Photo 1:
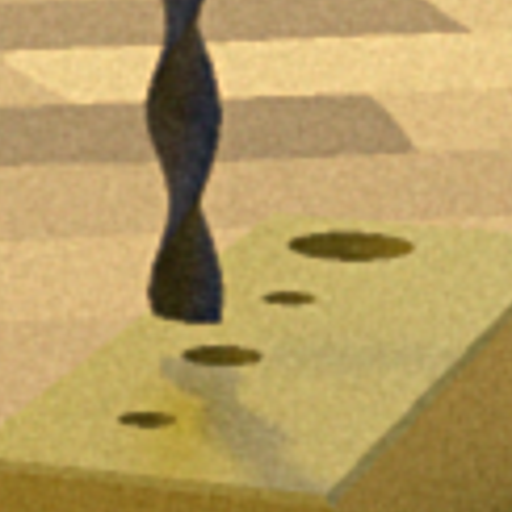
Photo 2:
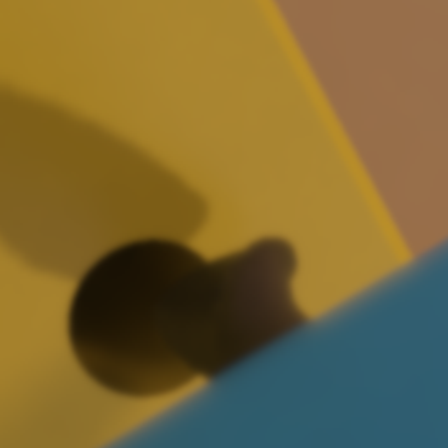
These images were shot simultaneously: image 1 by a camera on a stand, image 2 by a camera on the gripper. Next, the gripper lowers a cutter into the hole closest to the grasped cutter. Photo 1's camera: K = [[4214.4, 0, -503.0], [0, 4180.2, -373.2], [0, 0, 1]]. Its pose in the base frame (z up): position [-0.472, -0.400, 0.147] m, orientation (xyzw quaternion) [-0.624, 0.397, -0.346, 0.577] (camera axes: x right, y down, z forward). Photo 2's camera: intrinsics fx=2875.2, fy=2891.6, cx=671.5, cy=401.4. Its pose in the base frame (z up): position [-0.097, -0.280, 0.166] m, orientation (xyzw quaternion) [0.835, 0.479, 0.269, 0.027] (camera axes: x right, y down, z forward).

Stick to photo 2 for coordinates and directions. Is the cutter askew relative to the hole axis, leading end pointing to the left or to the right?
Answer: Right
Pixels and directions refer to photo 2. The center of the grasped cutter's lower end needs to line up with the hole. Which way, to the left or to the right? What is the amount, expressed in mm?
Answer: Left, 3 mm
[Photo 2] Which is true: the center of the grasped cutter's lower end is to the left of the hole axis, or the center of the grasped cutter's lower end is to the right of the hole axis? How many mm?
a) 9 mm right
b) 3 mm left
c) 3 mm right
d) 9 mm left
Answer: c
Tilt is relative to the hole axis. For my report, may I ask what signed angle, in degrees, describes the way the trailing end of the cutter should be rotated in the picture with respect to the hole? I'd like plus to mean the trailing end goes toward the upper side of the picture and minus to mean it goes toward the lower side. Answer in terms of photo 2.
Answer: -4°
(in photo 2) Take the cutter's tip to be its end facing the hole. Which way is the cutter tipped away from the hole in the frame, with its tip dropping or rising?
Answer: dropping
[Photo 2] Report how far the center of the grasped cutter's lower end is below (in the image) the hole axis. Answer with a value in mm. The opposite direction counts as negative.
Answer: -2
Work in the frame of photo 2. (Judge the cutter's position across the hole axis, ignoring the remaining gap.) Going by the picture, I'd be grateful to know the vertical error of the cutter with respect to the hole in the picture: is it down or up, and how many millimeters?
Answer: Up, 2 mm
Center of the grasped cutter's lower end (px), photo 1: (185, 317)
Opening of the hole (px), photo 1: (222, 355)
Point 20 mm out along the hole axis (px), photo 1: (220, 175)
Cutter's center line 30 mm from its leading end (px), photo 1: (182, 53)
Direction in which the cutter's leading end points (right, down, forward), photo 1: [0.05, 0.98, 0.20]
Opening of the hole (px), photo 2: (148, 318)
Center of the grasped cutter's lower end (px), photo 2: (225, 291)
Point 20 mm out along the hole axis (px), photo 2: (262, 436)
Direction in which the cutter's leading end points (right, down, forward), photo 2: [-0.36, -0.24, 0.90]
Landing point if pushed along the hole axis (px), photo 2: (203, 270)
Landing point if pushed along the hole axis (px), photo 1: (186, 354)
